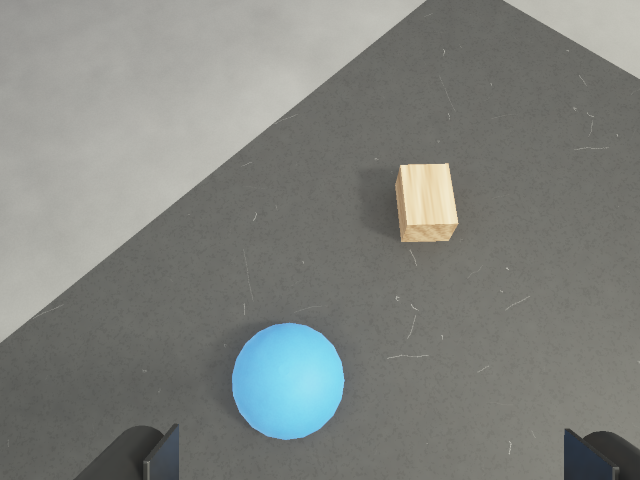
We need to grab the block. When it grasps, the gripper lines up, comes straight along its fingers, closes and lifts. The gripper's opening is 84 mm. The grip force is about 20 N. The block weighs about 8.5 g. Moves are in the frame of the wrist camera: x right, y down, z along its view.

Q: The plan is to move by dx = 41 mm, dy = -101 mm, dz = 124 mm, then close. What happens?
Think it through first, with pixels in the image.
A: Open fingertips: (341, 130) and (517, 130)
Their height above the table: 27 mm
Way in: clear.
Between the pads: nothing. They close 12 mm to the side of it.
Answer: The fingers miss it, and close on air.

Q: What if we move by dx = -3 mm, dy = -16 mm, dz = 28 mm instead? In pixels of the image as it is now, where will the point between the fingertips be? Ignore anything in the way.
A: (347, 359)

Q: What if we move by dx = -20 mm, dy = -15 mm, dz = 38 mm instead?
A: (289, 353)

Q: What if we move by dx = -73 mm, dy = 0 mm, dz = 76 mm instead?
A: (156, 368)

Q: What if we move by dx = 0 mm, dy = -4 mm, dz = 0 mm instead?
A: (370, 442)

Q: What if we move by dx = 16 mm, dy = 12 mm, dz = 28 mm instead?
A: (419, 460)
